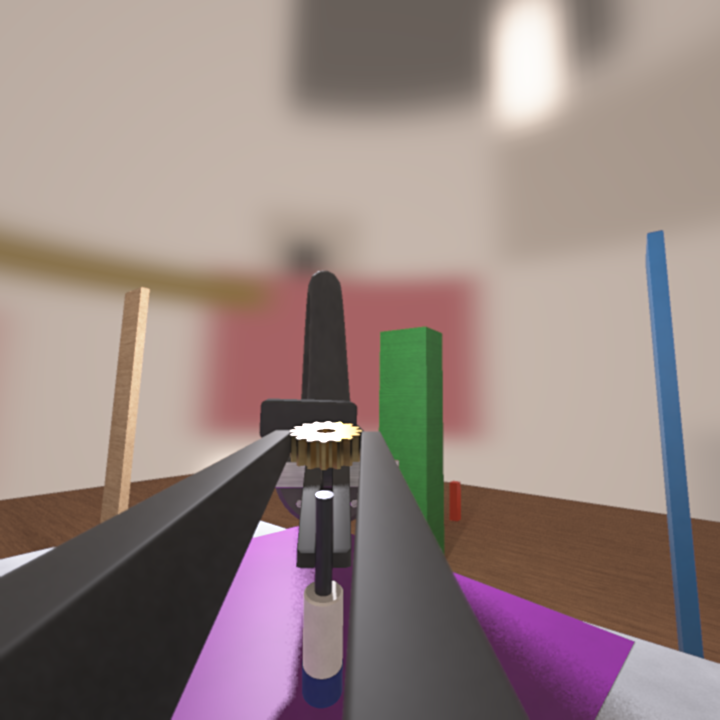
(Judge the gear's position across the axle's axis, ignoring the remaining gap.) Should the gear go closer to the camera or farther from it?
Closer

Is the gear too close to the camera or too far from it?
Too far

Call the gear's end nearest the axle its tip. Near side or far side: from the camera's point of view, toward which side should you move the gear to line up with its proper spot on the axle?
Near side
